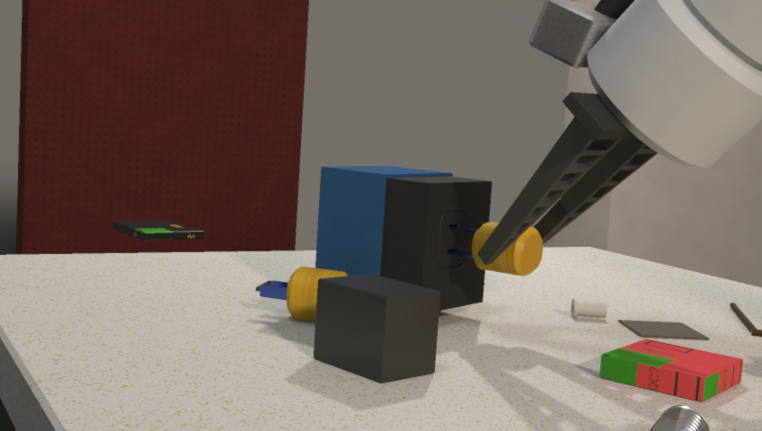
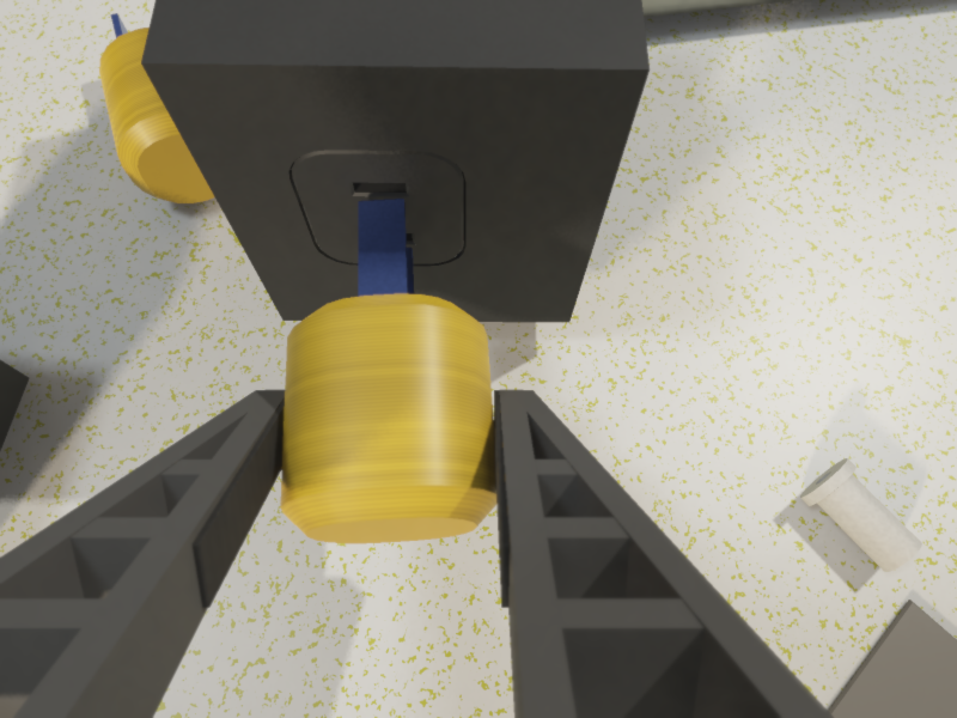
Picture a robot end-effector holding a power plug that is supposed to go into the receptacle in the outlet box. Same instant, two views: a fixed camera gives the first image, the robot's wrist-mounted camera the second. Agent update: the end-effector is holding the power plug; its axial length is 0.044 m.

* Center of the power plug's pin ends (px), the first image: (455, 240)
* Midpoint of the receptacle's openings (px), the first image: (453, 239)
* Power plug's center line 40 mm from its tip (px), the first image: (525, 251)
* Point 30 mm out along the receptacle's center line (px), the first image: (502, 247)
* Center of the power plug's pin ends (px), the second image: (387, 226)
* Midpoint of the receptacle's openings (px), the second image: (384, 215)
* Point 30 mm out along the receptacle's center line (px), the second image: (373, 411)
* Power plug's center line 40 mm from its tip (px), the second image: (392, 499)
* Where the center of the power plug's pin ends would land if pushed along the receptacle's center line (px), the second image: (387, 218)
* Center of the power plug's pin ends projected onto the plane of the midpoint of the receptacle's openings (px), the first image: (453, 240)

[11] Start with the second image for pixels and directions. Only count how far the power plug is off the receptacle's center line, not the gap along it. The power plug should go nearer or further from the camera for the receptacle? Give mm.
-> Nearer, 0.6 mm.

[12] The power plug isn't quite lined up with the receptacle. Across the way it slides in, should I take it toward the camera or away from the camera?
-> toward

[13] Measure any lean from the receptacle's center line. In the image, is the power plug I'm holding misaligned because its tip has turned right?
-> No

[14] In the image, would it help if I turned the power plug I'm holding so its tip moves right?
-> Yes

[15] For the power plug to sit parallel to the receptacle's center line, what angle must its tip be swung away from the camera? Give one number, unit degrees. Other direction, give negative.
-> -1

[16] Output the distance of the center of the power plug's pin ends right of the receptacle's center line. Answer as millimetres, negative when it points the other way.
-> 0.5

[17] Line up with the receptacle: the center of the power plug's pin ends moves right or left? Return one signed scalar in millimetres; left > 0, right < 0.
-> 0.5

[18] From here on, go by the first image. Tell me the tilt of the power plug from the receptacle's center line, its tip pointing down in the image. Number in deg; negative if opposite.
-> 1
